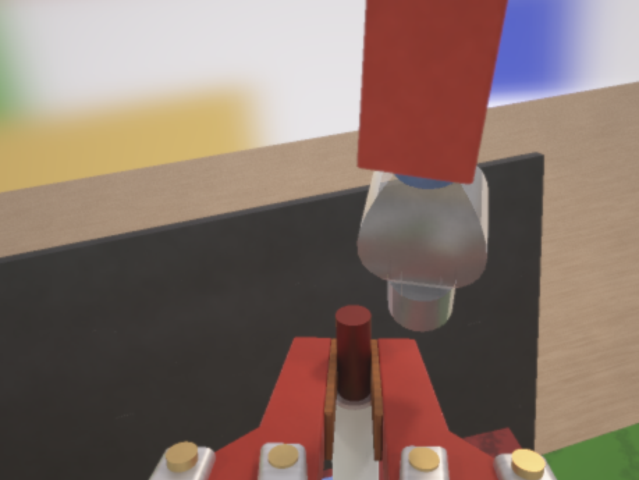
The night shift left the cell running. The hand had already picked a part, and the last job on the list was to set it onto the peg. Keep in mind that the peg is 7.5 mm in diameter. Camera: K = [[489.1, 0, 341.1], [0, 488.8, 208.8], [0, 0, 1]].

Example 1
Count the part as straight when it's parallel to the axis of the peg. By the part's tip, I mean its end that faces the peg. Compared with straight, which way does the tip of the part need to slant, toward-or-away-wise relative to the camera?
Toward the camera
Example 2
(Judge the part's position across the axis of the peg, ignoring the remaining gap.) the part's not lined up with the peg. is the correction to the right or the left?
to the left
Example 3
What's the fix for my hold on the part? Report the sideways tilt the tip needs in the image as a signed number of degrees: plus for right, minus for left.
-2°
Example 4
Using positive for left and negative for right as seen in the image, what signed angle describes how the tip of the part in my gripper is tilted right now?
-2°
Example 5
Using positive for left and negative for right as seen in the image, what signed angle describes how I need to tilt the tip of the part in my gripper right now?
2°
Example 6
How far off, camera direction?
4 mm too close to the camera.
